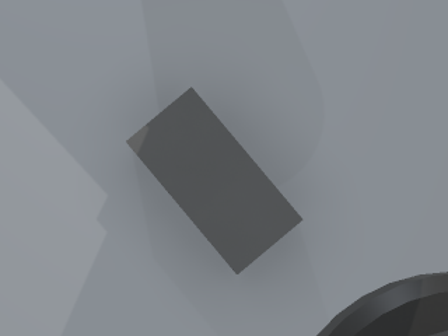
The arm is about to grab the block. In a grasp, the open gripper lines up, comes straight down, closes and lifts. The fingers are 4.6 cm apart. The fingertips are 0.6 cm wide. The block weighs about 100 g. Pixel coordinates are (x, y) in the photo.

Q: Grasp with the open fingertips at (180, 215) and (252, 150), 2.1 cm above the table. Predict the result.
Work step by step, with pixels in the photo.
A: Way in: clear.
The fingers overlap it by 1.4 cm from their tips.
Width at the pads: 3.9 cm
Once gripped, the pads press on it head-on.
Weight: about 100 g
Center of mass: (214, 183), 0.2 cm horizontally from the middle of where it's gripped
The pads can hold that.
Answer: It's held firmly, and lifts cleanly.
